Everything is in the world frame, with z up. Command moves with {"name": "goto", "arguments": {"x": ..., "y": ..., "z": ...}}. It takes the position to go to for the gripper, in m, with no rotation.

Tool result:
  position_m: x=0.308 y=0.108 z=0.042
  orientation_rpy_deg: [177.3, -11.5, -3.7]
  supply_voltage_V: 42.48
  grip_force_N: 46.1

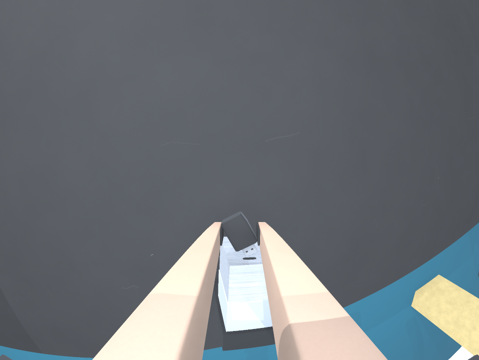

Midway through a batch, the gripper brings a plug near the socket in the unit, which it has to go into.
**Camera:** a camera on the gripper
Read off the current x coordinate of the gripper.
0.308
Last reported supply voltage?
42.48 V
